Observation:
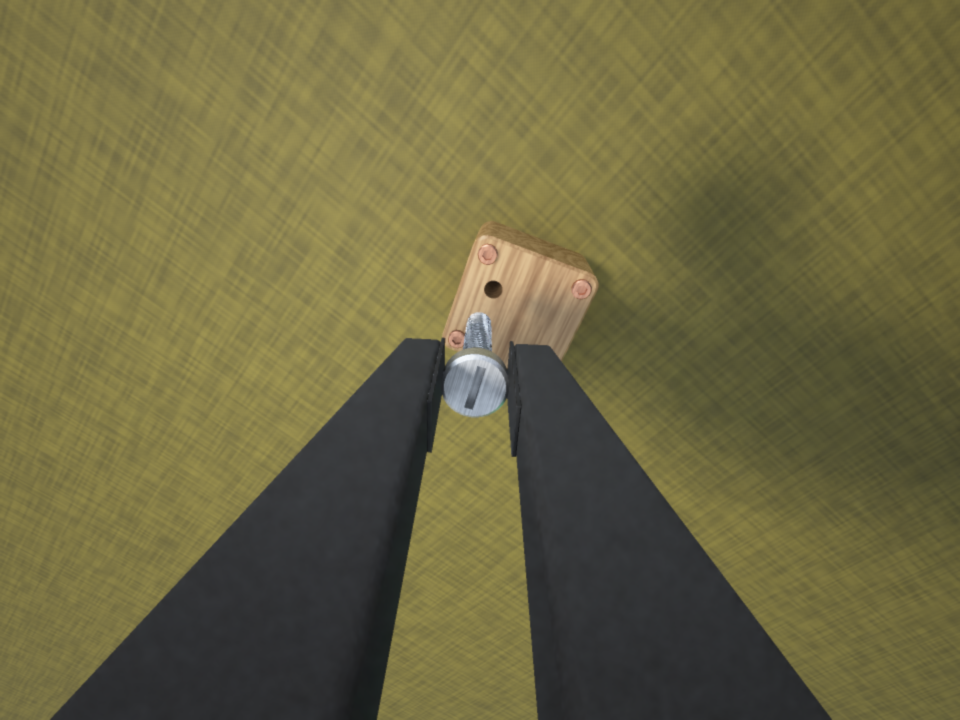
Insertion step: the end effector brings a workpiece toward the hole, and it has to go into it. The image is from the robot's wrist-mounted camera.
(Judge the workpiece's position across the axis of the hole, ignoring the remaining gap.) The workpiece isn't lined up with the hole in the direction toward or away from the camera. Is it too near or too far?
Too near

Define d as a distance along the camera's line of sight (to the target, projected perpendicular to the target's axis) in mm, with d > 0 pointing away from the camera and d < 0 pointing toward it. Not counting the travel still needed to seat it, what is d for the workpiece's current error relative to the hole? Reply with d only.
-4.1

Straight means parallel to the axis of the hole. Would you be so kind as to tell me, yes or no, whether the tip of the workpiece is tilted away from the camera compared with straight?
Yes

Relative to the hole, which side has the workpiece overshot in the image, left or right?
Left

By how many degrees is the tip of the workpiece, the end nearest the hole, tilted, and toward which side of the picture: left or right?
2° to the left

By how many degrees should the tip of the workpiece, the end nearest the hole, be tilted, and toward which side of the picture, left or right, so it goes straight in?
2° to the right

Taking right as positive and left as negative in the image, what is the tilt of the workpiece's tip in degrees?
-2°
